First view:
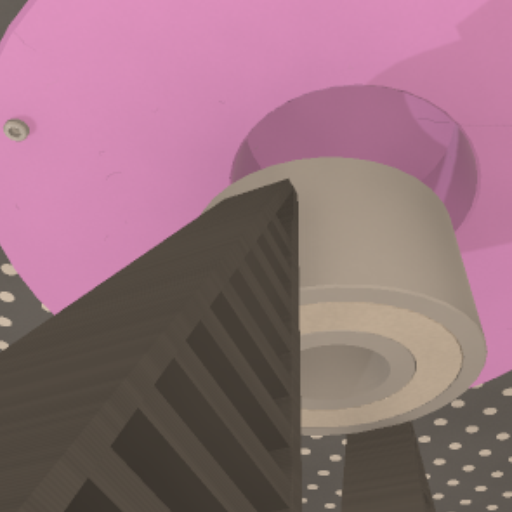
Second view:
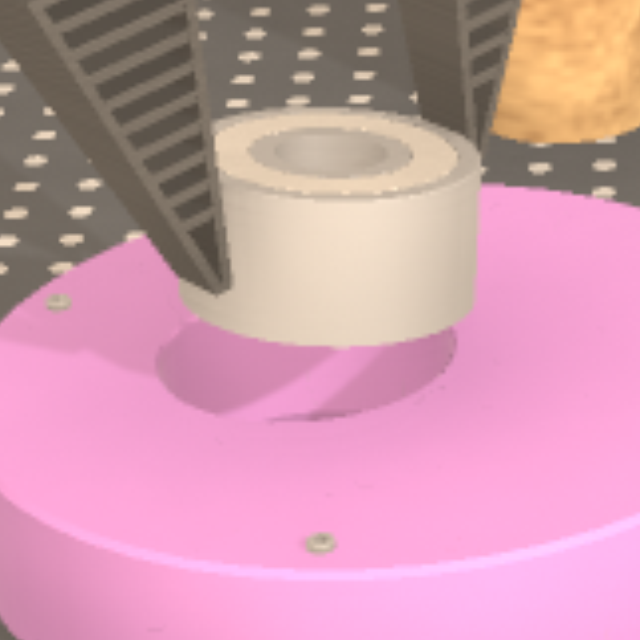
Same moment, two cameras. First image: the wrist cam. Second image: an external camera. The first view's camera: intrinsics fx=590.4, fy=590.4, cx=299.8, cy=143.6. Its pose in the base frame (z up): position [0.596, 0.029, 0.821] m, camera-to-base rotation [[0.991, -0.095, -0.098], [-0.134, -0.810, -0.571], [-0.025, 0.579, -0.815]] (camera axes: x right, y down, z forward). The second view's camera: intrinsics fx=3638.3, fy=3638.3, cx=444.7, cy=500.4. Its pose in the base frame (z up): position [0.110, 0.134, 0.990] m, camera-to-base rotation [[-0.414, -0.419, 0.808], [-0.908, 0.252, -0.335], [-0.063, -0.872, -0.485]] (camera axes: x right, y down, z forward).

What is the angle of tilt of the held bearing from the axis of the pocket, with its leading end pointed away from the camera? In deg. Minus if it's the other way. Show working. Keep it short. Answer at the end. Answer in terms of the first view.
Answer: Leading end at [322, 250]
20 mm back along its center line: [330, 355]
If it were straight, that would be at [323, 346]
The difference has a component of 10.5 px farther from the camera
At about 4.04 px/mm, that's 10.5 / 4.04 = 2.6 mm
Its tail end leans asin(2.6 / 20) = 7° that way, so its leading end points closer to the camera
=> -7
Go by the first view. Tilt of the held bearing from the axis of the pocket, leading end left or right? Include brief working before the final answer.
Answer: Leading end at [322, 250]
20 mm back along its center line: [330, 355]
If it were straight, that would be at [323, 346]
The difference has a component of 6.8 px right
At about 6.58 px/mm, that's 6.8 / 6.58 = 1.0 mm
Its tail end leans asin(1.0 / 20) = 3° that way, so its leading end points left
=> left
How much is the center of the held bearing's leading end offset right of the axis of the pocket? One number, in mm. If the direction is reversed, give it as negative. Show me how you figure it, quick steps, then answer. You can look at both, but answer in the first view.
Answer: Leading end at [322, 250], pocket at [353, 193]
Gap along the axis ≈ 12.4 mm
Pushed straight in, it lands at [322, 204]
Its miss has a component of 32.2 px left
Scale that way ≈ 5.17 px/mm
Offset = 32.2 / 5.17 = 6.2 mm
=> -6.2
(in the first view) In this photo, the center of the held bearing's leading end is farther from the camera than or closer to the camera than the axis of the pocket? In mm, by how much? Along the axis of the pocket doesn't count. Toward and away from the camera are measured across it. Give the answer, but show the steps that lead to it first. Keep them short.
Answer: The first view: leading end at [322, 250], pocket at [353, 193]
The second view: leading end at [327, 293], pocket at [305, 351]
Let g be the gap along the axis, d the offset away from the first view's camera, and s the offset to the right in the first view
s ≈ -6.2 mm
In the first view it looks 9.7 mm out along the axis: 0.65 g + 0.76 d + 0.03 s = 9.7
In the second view it looks 4.1 mm across the axis (right is positive): 0.96 d - 0.28 s = 4.1
Solving: g = 12.3 mm, d = 2.5 mm
=> farther, 2.5 mm
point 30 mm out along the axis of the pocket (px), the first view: [363, 321]
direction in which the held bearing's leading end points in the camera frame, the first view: [-0.04, -0.68, 0.74]
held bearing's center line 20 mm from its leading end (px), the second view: [330, 170]
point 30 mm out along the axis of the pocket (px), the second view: [290, 177]
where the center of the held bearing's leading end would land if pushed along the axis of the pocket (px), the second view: [333, 363]
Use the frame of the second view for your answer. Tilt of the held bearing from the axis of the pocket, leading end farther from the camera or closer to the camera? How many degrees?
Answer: closer, 5°
